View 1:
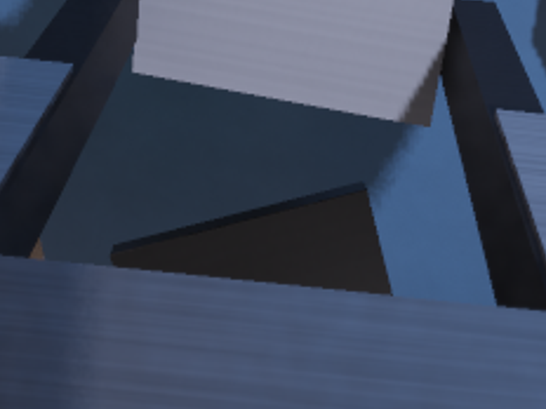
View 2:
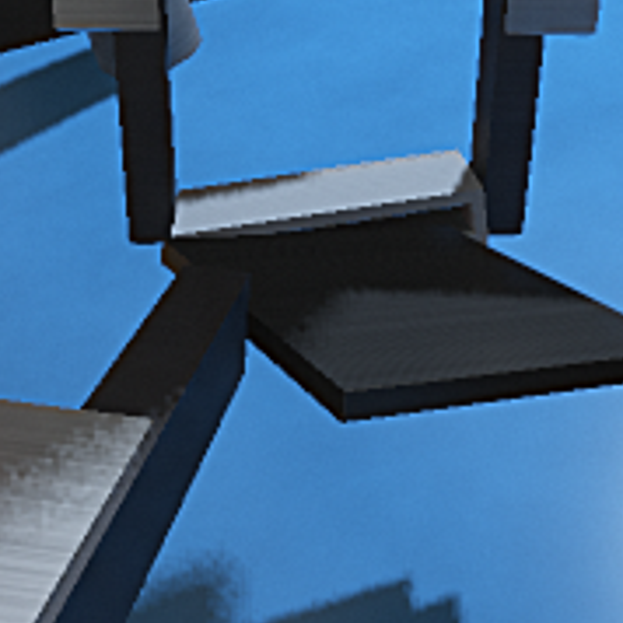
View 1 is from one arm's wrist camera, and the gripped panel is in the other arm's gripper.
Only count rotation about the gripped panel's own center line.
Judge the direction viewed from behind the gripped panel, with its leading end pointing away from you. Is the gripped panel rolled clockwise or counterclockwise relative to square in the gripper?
Counterclockwise
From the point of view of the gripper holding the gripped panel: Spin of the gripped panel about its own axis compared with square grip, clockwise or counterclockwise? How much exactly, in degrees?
Counterclockwise, 2.1°
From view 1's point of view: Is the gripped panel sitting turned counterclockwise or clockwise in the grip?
Clockwise
